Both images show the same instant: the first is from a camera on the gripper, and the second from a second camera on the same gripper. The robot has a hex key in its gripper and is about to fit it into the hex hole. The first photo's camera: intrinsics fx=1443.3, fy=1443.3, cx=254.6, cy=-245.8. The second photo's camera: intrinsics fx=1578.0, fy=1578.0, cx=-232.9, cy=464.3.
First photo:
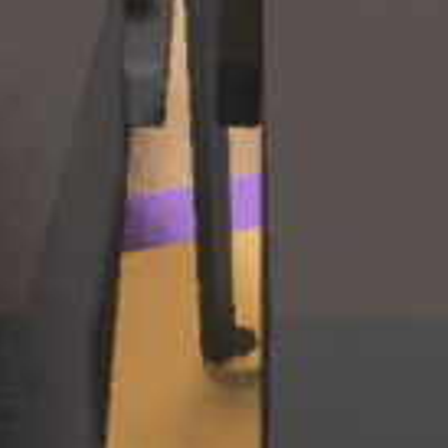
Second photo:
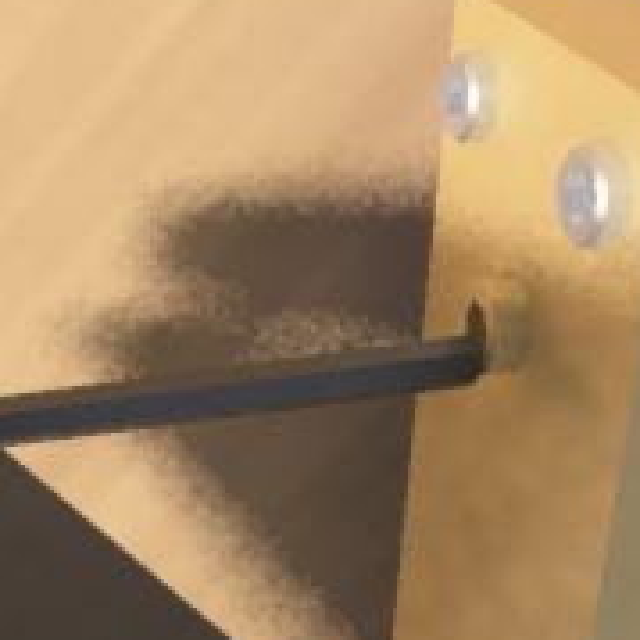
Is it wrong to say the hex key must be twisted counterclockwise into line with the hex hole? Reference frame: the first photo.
No
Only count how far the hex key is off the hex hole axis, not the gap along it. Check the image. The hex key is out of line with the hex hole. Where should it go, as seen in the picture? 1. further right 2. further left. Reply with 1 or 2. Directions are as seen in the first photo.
1
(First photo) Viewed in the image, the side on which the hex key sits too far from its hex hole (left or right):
Left
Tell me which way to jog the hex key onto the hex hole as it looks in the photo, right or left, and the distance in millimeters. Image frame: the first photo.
Right, 1.6 millimeters
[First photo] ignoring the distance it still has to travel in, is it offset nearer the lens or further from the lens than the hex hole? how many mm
nearer the lens, 1.0 mm
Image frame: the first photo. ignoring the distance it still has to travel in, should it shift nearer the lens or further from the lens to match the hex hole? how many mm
further from the lens, 1.0 mm
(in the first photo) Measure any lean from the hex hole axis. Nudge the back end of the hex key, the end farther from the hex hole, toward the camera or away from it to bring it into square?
Away from it
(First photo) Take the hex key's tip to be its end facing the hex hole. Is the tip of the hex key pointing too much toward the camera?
No
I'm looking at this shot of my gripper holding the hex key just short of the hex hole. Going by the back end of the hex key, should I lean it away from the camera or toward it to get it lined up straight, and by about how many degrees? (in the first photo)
Away from the camera, 3.5°
